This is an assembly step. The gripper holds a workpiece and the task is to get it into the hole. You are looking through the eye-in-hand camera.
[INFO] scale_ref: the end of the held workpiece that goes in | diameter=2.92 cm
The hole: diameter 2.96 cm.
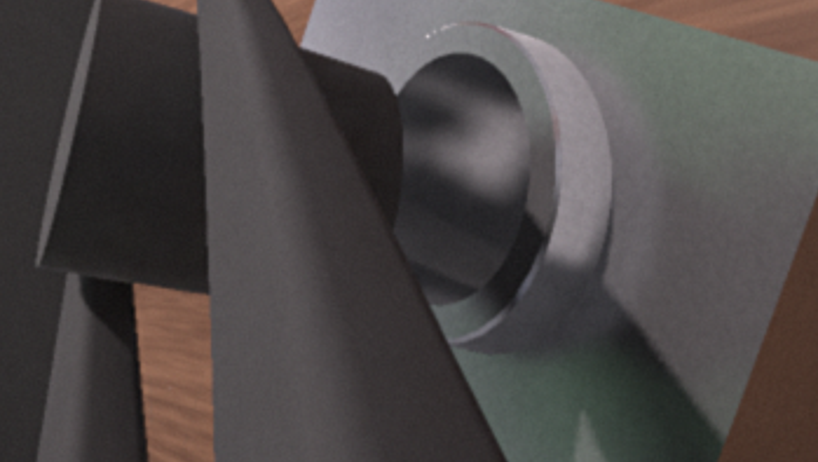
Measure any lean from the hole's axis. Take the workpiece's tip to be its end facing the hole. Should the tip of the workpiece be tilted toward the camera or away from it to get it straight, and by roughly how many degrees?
Away from the camera, 12°

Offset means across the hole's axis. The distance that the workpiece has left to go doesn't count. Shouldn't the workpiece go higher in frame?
Yes

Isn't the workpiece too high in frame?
No

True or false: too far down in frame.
True

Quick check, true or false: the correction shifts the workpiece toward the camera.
False
